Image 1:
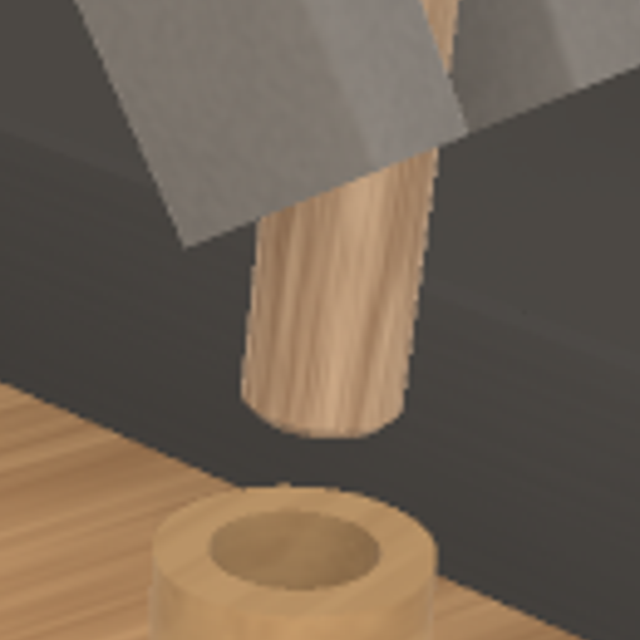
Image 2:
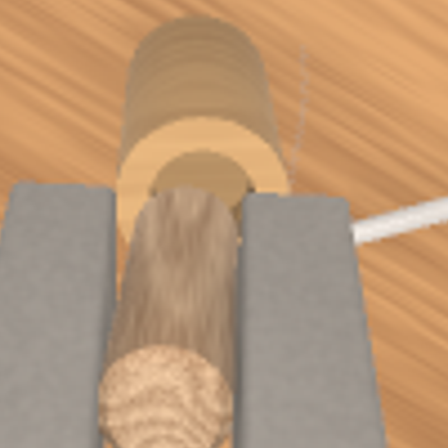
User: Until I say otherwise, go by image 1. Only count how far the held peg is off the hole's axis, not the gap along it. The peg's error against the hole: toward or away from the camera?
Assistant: Away
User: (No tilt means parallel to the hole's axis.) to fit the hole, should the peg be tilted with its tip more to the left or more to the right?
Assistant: right
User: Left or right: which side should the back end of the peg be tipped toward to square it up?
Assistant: Left
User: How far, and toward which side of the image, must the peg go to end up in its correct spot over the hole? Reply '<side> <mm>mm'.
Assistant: left 1.0mm
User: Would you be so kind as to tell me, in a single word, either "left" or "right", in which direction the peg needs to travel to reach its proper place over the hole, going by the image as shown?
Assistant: left
